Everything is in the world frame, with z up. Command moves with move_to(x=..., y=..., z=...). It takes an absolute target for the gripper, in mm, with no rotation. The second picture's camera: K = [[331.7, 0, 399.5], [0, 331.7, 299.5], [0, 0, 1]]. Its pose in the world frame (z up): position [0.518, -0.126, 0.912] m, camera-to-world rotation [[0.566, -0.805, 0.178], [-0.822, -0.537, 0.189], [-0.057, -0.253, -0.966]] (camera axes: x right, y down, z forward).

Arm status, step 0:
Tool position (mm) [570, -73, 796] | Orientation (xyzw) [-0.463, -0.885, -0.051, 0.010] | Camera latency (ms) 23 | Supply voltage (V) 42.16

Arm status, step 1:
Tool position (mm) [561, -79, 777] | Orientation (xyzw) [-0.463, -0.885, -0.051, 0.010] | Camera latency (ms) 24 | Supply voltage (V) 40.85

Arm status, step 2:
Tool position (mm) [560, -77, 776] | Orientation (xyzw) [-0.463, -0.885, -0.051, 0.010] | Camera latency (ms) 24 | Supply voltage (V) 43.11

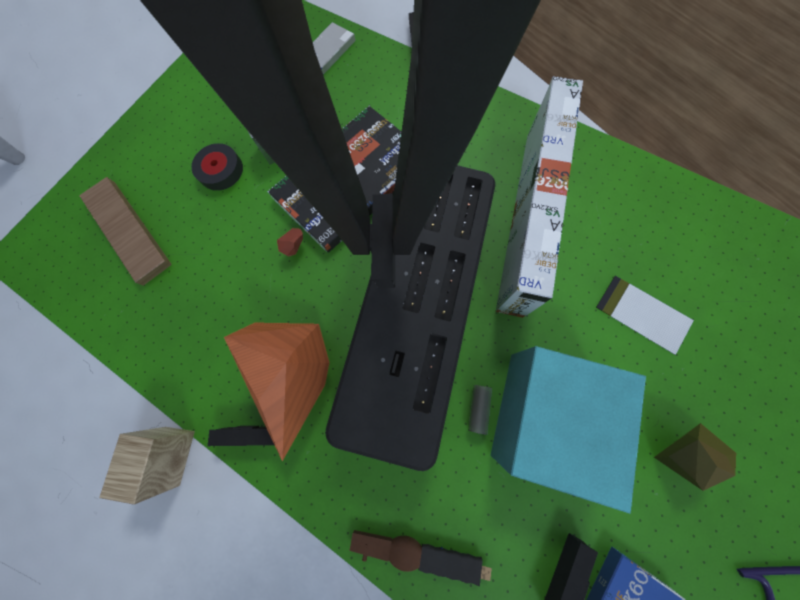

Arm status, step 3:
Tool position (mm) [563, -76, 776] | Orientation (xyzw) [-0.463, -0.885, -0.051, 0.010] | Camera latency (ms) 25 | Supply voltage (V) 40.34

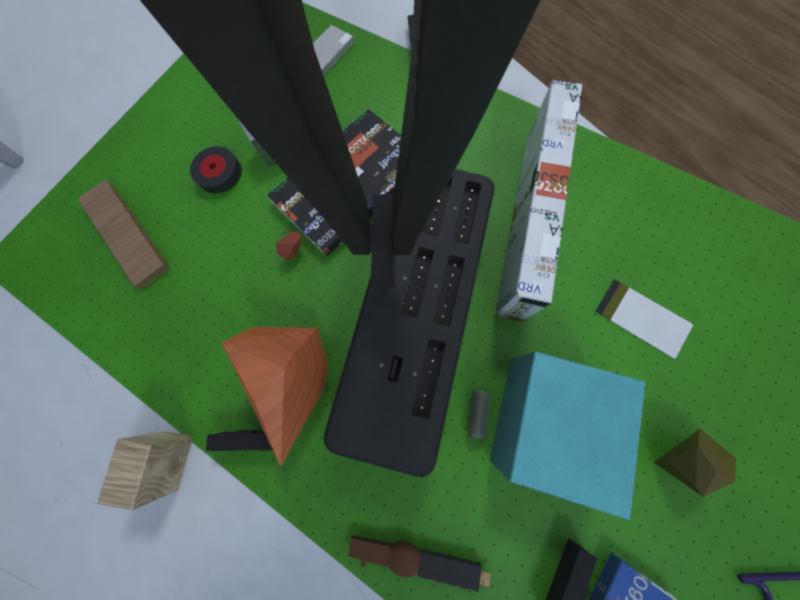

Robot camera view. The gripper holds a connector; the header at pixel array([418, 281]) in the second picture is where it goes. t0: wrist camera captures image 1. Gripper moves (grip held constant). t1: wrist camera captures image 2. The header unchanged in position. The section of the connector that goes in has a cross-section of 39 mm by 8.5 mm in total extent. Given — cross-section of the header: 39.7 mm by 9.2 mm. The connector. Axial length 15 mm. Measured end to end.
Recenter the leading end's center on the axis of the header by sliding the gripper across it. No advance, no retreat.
move_to(x=565, y=-95, z=774)
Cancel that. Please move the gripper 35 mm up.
move_to(x=563, y=-76, z=811)
